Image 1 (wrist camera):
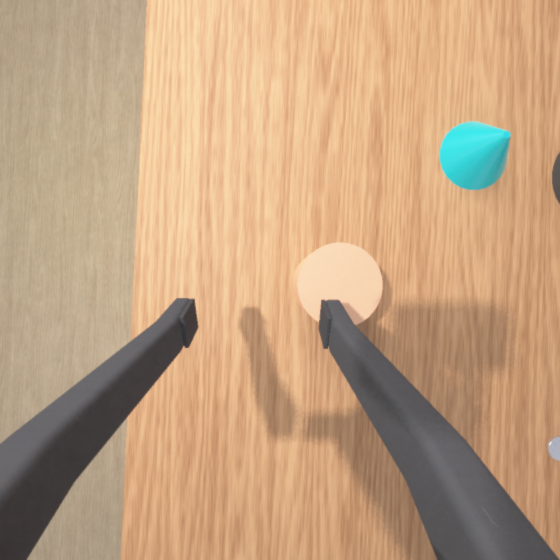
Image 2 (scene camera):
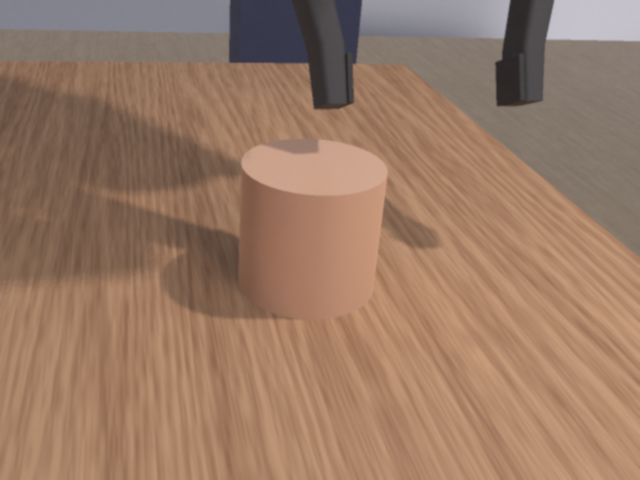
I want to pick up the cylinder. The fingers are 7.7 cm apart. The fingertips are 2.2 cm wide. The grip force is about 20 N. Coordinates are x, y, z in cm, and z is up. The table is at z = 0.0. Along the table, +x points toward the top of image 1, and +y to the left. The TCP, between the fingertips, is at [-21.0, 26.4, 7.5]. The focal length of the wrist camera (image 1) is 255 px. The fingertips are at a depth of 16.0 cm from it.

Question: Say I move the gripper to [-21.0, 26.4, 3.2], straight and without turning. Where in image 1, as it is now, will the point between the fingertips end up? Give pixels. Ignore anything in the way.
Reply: [262, 306]

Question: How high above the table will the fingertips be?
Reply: 3.2 cm

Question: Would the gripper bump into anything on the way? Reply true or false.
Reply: true

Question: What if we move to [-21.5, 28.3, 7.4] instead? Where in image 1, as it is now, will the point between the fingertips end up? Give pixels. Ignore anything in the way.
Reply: [228, 321]

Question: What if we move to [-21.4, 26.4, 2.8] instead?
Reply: [262, 311]
